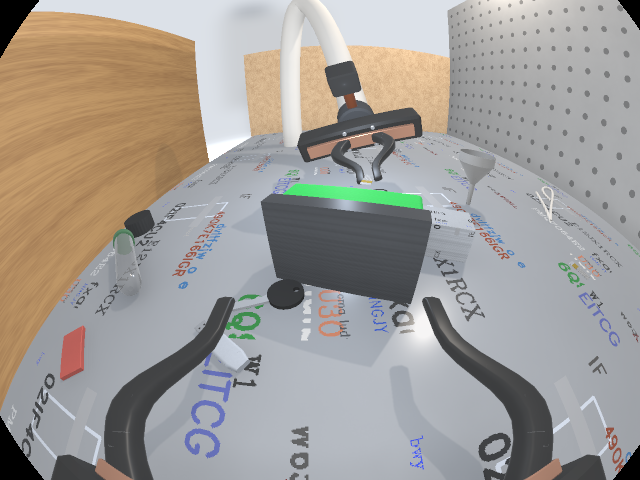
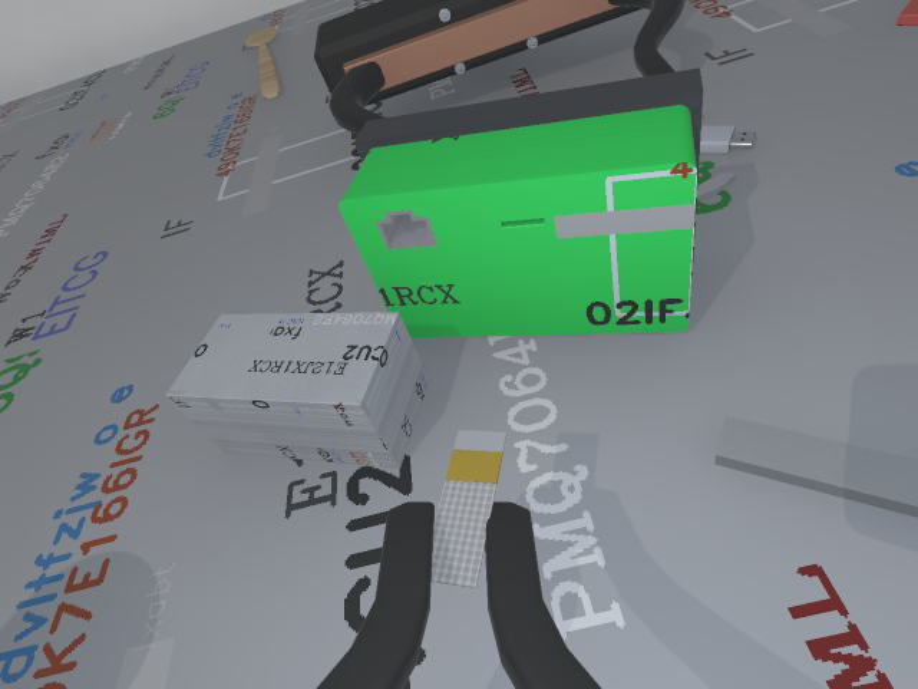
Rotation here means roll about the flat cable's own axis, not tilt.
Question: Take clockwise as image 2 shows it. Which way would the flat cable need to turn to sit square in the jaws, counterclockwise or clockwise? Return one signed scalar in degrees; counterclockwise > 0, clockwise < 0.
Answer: -16
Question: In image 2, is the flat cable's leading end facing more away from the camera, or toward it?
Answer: away
